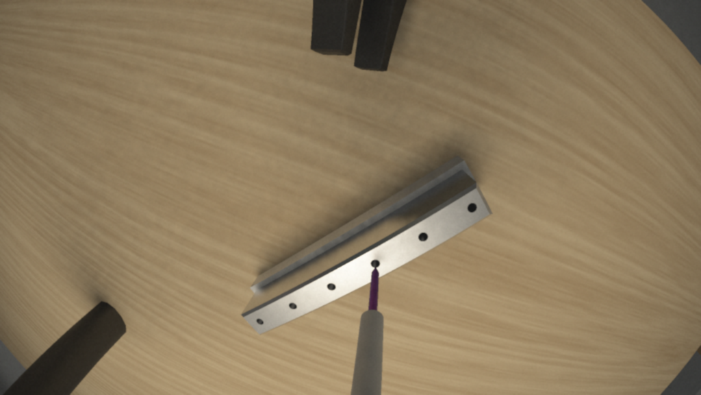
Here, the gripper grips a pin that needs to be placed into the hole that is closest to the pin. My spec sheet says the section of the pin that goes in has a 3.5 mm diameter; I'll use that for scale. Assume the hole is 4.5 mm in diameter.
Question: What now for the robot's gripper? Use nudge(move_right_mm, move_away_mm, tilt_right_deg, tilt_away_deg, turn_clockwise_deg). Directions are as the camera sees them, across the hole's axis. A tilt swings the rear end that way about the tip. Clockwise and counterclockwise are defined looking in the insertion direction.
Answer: nudge(-0.3, -0.4, 0, 0, 0)
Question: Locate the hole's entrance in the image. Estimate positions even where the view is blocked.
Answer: (375, 263)
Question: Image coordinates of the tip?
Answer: (375, 267)
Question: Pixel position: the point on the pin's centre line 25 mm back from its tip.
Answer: (373, 299)
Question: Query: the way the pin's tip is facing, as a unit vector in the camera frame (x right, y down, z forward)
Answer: [0.10, -0.30, 0.95]
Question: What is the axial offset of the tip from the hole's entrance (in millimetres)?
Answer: 2.7 mm
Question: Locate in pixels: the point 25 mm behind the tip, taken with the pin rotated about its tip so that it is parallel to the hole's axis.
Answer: (373, 299)
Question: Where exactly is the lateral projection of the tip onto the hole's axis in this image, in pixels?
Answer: (375, 266)
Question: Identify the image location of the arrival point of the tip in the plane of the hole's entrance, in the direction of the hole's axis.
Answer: (375, 264)
